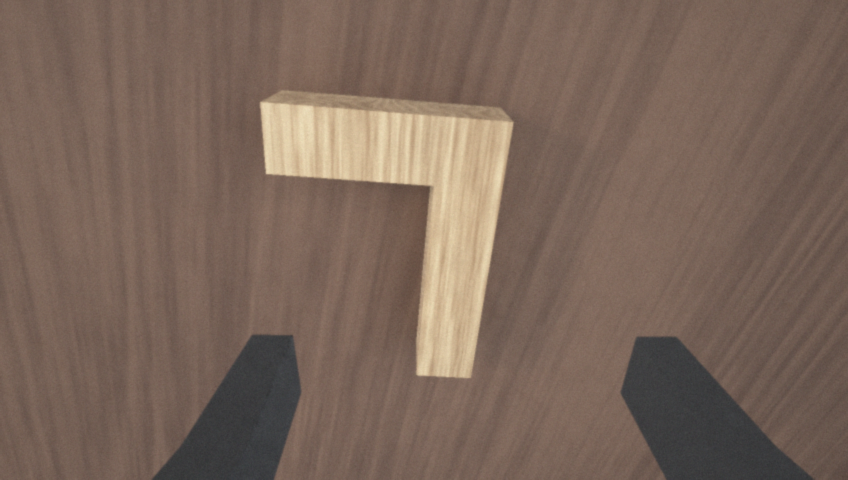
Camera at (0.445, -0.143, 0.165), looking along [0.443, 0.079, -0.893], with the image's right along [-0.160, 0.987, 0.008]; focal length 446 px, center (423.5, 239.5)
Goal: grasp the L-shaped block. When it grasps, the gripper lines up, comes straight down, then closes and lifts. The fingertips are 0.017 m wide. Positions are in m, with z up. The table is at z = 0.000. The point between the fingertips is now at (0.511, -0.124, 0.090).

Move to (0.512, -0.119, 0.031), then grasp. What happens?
The fingers miss it, and close on air.

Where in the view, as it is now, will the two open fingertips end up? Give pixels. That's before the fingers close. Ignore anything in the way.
(354, 245) and (567, 247)

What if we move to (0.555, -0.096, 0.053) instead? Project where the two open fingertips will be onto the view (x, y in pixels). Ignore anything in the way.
(402, 396) and (613, 396)

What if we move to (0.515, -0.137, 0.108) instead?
(200, 439) and (589, 439)

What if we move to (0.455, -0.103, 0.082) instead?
(435, 115) and (828, 119)
